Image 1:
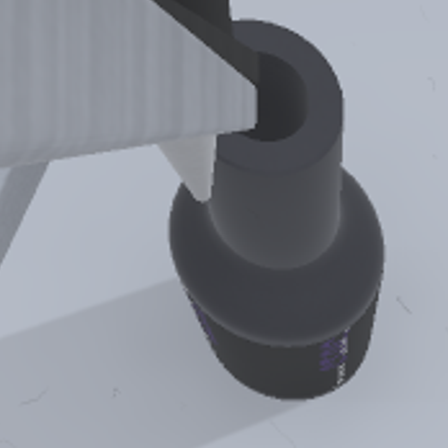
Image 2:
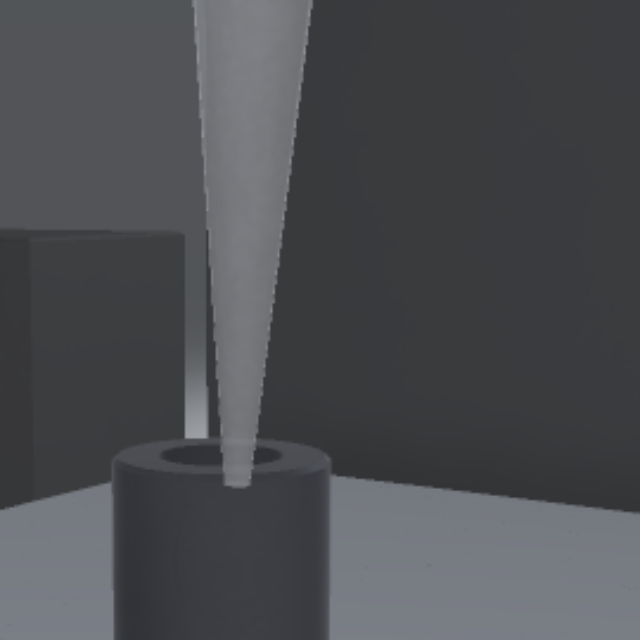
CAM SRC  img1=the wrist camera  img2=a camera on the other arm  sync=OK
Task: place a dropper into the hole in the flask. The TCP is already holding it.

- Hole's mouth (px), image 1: x=261, y=96
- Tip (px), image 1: x=201, y=193
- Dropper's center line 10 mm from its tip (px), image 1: x=193, y=162
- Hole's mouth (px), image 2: x=221, y=454
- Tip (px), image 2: x=236, y=484
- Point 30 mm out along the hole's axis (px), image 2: x=220, y=40
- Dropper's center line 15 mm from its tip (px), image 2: x=244, y=256
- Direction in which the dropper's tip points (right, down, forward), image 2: [-0.02, 0.99, 0.16]
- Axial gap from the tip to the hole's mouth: 0 mm
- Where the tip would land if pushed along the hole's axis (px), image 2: x=236, y=486
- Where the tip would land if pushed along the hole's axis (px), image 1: x=201, y=193
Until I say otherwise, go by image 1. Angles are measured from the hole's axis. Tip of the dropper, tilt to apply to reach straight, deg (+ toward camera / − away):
2°
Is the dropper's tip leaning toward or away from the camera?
It's leaning away from the camera.
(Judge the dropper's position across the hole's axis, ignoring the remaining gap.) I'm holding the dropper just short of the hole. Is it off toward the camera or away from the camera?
It's off toward the camera.
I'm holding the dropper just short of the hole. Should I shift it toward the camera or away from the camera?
I should shift it away from the camera.
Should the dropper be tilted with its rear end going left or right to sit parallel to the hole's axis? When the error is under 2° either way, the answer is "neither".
neither
